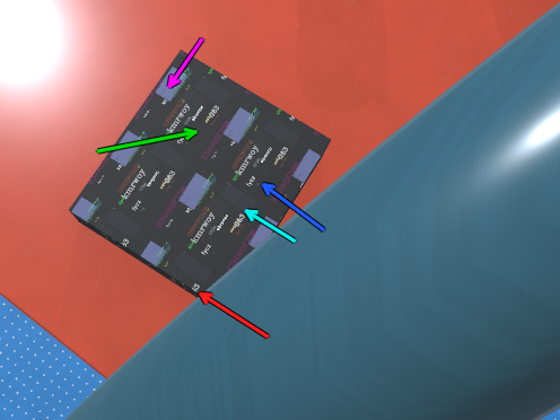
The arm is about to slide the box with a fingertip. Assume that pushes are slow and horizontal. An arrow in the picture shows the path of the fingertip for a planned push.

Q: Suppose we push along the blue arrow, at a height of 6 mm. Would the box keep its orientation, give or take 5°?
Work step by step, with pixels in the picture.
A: The push goes from (323, 229) to (263, 184).
In the picture, it goes mostly left.
The center of mass is at (201, 181). Projected to the push's height, it's at (202, 187).
The push's line passes above the center of mass.
Pushing left, above the center of mass, turns it counterclockwise.
Answer: No
